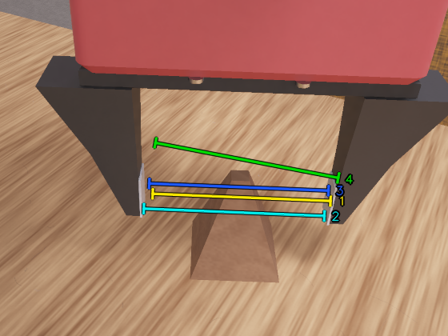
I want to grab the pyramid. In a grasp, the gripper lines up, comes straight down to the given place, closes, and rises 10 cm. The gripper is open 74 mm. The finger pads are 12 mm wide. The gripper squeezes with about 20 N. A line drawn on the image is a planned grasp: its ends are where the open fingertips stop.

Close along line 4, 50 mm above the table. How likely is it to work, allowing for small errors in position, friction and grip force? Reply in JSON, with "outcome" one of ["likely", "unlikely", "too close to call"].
{"outcome": "unlikely"}
